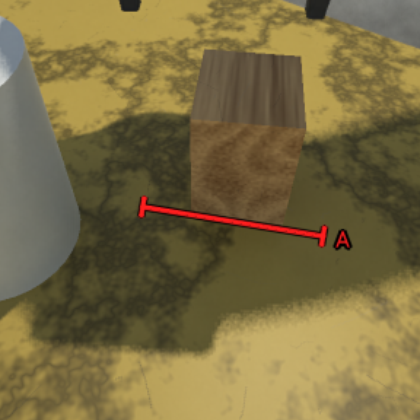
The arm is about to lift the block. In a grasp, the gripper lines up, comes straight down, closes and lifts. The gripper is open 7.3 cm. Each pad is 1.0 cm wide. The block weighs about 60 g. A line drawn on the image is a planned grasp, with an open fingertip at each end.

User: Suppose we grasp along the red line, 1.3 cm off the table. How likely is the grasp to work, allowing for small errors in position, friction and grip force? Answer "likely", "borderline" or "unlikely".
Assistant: unlikely
